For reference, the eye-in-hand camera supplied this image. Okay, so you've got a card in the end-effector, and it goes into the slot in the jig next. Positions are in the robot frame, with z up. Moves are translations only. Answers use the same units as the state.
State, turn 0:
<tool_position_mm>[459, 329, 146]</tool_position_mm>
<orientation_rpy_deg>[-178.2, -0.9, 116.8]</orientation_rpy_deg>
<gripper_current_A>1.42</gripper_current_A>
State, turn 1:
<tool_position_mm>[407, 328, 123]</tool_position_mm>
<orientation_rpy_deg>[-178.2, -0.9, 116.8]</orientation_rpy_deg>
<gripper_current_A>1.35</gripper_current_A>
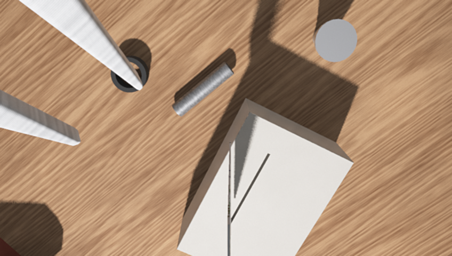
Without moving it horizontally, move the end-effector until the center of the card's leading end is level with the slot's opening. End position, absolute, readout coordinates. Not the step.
[407, 328, 111]
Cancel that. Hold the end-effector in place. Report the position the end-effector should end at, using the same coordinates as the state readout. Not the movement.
[407, 328, 123]
